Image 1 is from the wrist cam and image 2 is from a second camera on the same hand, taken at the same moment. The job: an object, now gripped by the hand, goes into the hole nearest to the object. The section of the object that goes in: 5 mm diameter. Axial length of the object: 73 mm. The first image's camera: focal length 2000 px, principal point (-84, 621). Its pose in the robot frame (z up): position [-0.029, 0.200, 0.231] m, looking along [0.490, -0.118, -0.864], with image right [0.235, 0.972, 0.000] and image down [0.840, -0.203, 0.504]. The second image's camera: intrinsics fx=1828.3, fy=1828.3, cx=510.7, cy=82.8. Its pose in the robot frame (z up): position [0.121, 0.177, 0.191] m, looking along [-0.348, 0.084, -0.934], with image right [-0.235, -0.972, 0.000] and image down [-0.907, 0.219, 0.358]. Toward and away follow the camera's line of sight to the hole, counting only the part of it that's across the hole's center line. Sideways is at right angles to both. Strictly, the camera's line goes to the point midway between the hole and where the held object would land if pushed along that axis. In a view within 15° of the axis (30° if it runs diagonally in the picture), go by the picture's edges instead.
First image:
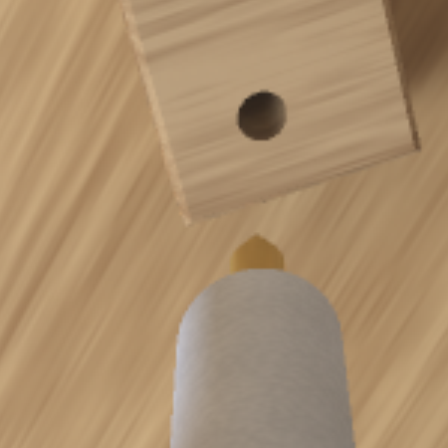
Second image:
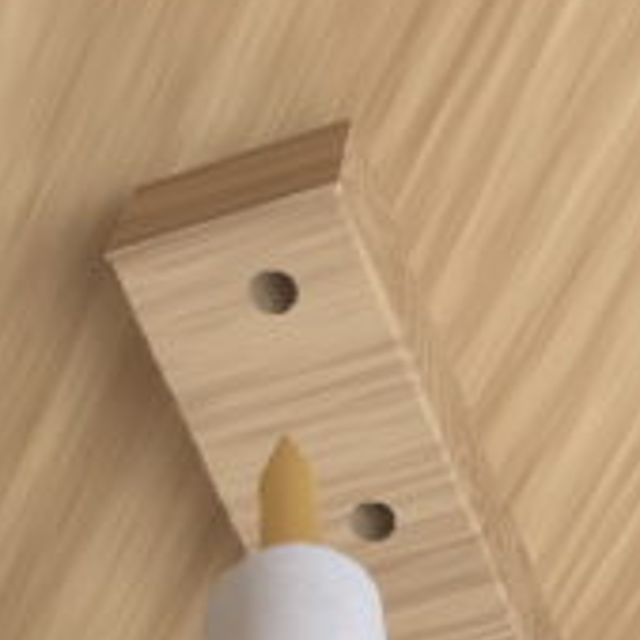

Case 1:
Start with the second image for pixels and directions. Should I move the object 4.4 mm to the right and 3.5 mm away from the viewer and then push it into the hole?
No. That move goes the wrong way. Tilt the object's back end 7° to the left and 2° away from the viewer, pivoting on its tip. Move the object 4.4 mm to the left and 3.5 mm away from the viewer. Then guide it straight in.
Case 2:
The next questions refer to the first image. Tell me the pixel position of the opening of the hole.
(262, 116)
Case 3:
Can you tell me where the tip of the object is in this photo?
(256, 238)
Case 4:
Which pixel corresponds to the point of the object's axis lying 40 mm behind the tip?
(261, 416)
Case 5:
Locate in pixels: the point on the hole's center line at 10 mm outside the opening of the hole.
(276, 144)
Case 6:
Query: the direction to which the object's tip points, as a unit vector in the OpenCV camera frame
[0.14, -0.50, 0.85]
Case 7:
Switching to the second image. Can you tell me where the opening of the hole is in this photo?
(272, 292)
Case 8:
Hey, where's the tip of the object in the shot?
(285, 437)
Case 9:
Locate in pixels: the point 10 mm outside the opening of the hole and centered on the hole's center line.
(260, 338)
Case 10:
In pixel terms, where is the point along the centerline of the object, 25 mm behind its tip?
(292, 610)
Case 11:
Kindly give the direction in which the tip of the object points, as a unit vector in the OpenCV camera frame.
[-0.14, -0.35, 0.93]
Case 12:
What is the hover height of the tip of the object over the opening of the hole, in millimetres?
32.1 mm
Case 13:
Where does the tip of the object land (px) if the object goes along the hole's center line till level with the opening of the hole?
(320, 273)
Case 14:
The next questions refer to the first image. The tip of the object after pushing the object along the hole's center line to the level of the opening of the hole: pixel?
(212, 137)
